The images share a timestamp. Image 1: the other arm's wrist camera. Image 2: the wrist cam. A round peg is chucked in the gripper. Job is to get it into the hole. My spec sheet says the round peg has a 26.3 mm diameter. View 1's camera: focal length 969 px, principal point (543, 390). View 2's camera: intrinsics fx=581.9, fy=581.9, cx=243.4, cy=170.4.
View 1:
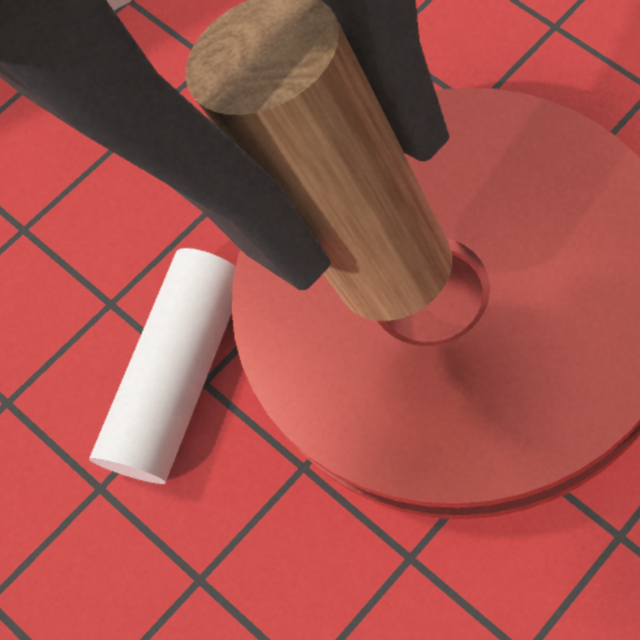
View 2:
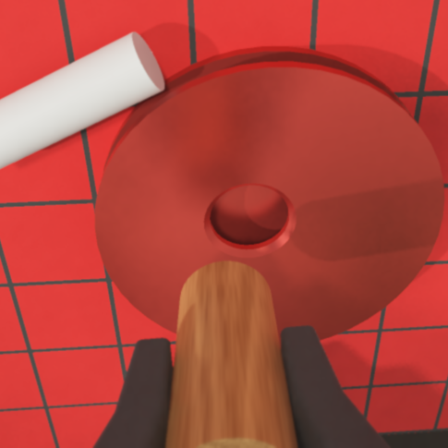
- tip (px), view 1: (394, 268)
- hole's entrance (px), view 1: (429, 290)
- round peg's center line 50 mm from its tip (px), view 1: (298, 111)
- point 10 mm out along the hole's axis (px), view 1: (423, 272)
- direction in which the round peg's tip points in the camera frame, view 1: [0.20, 0.44, 0.88]
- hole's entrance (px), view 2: (250, 222)
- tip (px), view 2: (226, 301)
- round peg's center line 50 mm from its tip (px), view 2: (231, 435)
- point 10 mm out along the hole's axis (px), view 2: (252, 241)
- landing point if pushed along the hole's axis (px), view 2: (221, 233)
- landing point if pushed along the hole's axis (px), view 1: (416, 326)
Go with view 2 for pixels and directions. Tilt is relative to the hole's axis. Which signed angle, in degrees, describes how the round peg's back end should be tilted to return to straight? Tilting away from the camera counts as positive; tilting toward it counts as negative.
+12°
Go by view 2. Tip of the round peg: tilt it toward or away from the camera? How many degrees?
Toward, 12°
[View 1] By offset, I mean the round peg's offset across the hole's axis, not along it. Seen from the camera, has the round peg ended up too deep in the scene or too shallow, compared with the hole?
Too shallow
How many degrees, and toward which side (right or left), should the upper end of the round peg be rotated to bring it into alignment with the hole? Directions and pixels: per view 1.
7° to the right
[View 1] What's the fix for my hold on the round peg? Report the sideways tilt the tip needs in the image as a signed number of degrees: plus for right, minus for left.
-7°
